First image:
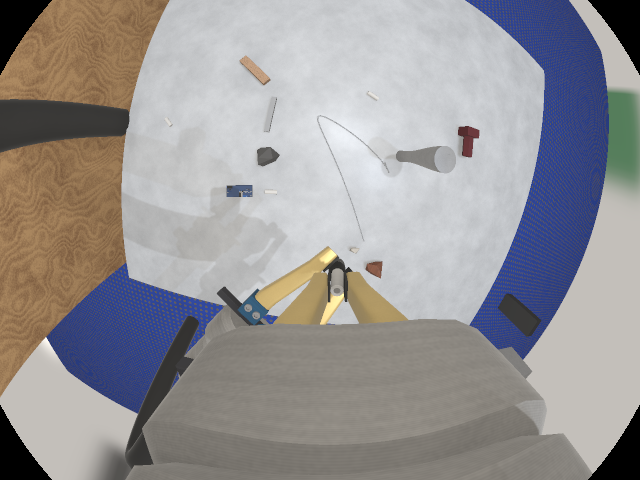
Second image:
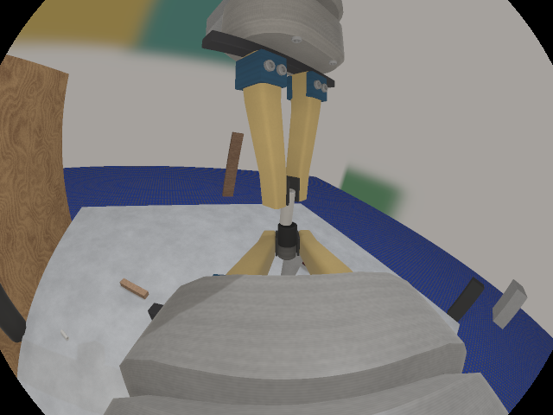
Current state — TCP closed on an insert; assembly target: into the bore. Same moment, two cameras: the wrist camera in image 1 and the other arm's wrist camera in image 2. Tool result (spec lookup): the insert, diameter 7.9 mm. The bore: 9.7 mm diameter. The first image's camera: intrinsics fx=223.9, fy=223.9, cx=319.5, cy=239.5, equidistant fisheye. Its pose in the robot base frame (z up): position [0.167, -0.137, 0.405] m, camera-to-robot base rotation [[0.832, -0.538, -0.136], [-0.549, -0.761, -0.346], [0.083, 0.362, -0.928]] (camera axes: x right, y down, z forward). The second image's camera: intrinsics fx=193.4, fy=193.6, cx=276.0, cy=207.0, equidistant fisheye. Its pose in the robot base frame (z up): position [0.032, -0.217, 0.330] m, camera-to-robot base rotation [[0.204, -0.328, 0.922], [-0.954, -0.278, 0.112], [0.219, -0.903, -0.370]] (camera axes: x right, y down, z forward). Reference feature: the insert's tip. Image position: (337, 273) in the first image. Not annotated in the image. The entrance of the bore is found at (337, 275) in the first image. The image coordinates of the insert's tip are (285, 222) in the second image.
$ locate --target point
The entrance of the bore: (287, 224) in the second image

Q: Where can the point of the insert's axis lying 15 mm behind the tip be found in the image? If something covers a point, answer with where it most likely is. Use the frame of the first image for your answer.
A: (337, 284)

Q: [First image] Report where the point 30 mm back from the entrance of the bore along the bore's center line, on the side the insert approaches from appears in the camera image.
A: (338, 293)

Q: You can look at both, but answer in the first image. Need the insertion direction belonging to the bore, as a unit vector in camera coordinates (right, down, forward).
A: [0.05, -0.17, 0.98]

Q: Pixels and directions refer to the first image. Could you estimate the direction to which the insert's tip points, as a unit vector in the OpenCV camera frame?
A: [0.09, -0.32, 0.95]

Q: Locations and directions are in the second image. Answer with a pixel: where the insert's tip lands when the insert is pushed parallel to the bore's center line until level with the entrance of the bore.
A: (285, 223)

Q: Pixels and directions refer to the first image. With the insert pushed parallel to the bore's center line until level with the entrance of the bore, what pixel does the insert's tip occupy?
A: (337, 273)

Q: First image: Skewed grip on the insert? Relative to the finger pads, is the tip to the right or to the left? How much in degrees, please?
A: right, 3°

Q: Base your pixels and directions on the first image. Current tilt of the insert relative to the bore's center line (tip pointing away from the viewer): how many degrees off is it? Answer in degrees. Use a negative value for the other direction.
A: -8

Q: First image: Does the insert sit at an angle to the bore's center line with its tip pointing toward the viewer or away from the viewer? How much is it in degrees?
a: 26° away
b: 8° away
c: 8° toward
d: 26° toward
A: c

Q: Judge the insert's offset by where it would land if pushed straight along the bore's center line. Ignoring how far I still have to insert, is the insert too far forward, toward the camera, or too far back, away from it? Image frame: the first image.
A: It's too far forward.

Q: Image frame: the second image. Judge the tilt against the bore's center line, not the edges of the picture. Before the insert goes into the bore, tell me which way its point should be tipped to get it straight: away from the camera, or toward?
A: Toward

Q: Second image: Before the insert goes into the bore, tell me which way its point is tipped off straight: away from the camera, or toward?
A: Away
